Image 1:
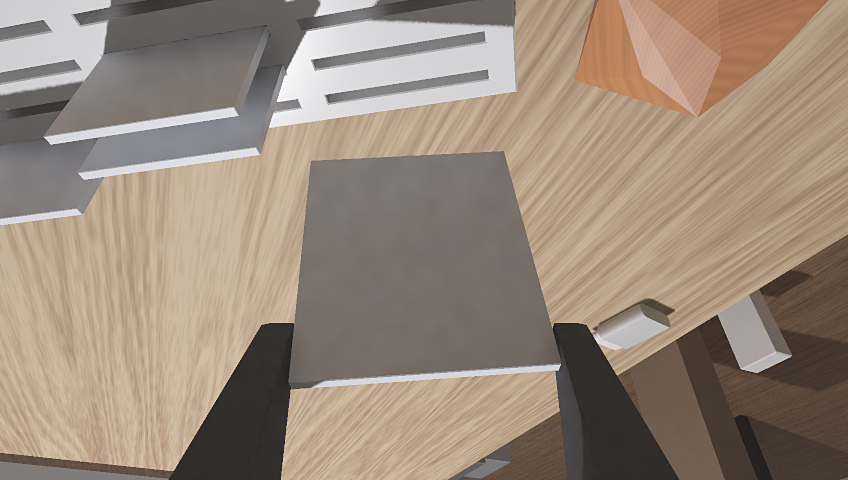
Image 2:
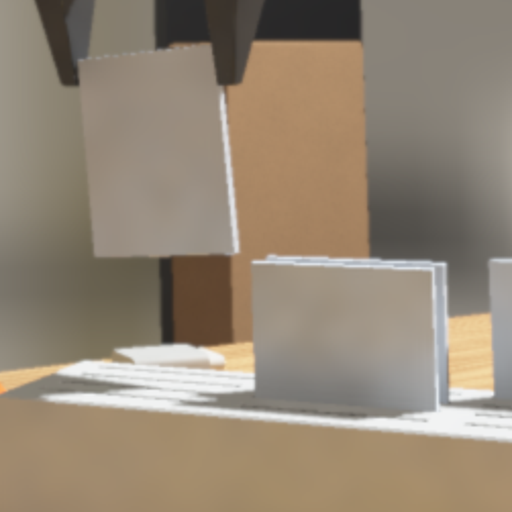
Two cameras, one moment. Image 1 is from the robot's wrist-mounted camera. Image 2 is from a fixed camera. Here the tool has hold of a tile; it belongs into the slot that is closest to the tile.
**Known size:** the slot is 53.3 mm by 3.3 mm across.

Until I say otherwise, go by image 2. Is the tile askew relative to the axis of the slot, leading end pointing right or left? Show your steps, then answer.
Leading end at [164, 255]
50 mm back along its center line: [150, 96]
If it were straight, that would be at [161, 96]
The difference has a component of 11.2 px left
At about 3.14 px/mm, that's 11.2 / 3.14 = 3.6 mm
Its rear end leans asin(3.6 / 50) = 4° that way, so its leading end points right
Answer: Right
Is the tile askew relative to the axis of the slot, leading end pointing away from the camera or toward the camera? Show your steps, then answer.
If it were straight, the tile would be seen about 84° from end-on
It's seen about 85° from end-on
Its rear end leans 85 - 84 = 1° away from the camera, so its leading end points toward the camera
Answer: Toward
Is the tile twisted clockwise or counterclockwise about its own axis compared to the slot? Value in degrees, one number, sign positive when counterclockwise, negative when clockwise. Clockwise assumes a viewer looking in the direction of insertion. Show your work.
Across its leading end, its midline runs from [97, 257] to [237, 253]
Matched to the slot, that would run from [89, 258] to [243, 251]
So it's rolled about 10° clockwise
Answer: -10
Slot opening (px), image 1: [406, 87]
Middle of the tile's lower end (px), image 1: [408, 159]
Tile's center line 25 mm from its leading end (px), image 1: [414, 226]
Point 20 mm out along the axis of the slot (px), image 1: [404, 126]
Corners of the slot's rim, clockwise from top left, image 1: [325, 95], [488, 70], [489, 79], [328, 103]
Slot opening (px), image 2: [174, 372]
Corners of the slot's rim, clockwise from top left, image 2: [95, 367], [99, 365], [256, 377], [252, 379]
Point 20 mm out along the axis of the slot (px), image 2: [172, 307]
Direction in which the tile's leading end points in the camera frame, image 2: [0.08, 0.99, -0.12]
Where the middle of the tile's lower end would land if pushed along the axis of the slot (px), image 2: [167, 372]
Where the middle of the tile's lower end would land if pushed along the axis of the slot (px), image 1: [410, 83]
